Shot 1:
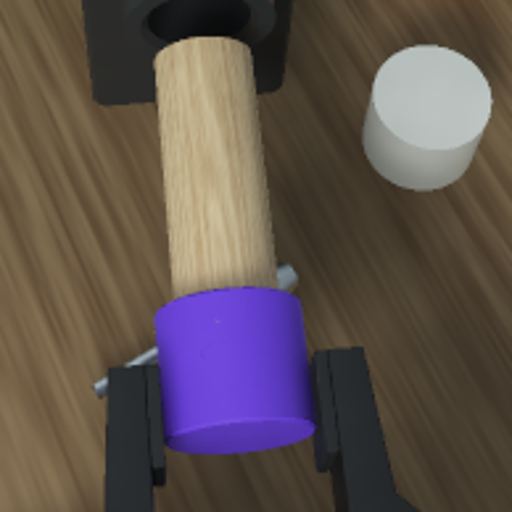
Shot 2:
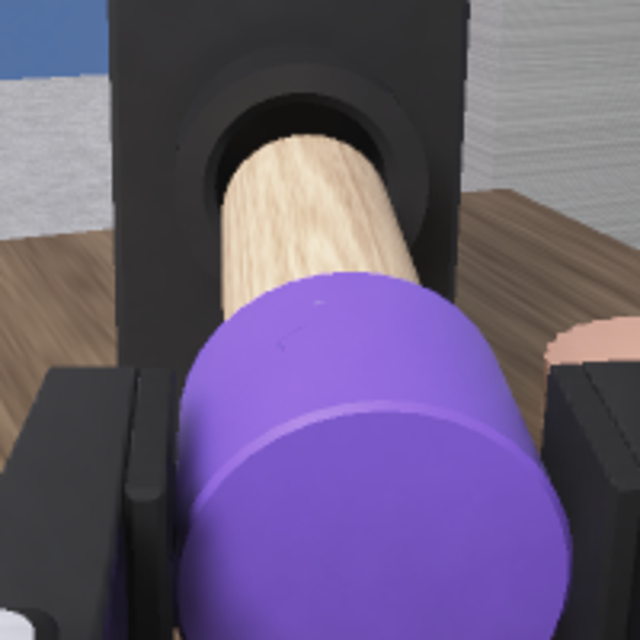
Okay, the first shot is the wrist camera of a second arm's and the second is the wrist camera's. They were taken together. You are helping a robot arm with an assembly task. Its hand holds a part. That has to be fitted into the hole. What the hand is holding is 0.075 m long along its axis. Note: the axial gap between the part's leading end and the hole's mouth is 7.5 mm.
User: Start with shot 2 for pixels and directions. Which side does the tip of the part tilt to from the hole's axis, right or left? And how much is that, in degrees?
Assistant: right, 1°

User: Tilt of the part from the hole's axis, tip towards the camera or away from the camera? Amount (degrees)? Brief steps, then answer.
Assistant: If it were straight, the part would be seen about 17° from end-on
It's seen about 19° from end-on
Its back end leans 19 - 17 = 2° away from the camera, so its tip points towards the camera
=> towards, 2°
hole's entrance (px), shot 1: (199, 24)
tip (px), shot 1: (203, 59)
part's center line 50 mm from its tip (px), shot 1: (226, 298)
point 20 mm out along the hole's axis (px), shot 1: (209, 111)
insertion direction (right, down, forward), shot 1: [-0.10, -0.85, 0.53]
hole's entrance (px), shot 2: (302, 190)
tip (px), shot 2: (306, 215)
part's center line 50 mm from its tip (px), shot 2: (342, 410)
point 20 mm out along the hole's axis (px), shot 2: (314, 238)
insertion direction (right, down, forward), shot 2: [-0.10, -0.30, 0.95]
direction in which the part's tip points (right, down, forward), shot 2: [-0.09, -0.34, 0.94]
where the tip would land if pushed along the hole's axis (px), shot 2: (301, 198)
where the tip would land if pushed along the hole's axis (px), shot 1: (199, 27)

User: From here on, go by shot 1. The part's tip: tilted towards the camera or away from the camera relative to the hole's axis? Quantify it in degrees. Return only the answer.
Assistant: towards, 3°

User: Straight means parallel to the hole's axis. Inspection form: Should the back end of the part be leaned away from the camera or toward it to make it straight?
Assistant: The back end should be leaned 3° toward the camera.
